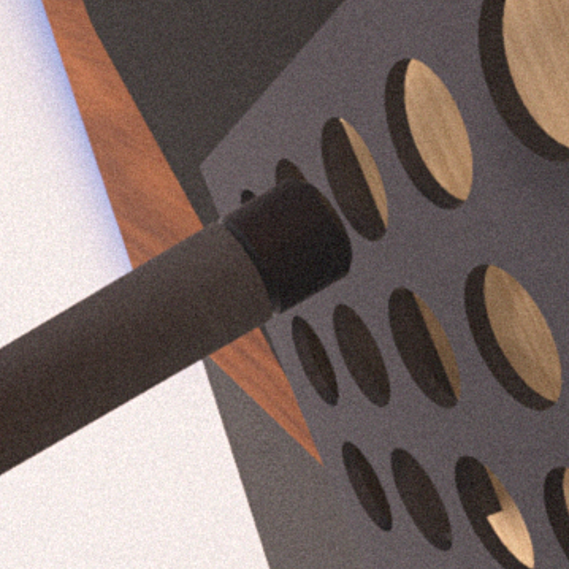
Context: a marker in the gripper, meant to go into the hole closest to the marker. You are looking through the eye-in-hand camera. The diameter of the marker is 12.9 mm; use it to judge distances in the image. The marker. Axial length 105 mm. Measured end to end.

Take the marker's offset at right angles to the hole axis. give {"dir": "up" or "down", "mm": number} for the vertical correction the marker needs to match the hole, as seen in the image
{"dir": "up", "mm": 4.7}
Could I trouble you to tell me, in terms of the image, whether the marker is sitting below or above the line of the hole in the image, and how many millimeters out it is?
Below, 4.7 mm
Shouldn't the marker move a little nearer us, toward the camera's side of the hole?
No
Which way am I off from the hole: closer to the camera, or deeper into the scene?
Closer to the camera.
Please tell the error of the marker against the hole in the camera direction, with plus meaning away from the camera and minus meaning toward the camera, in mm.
-3.7 mm
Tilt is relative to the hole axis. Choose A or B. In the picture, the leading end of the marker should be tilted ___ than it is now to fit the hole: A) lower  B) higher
A
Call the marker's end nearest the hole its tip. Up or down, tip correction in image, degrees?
Down 8°
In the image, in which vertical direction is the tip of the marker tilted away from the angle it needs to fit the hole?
Up
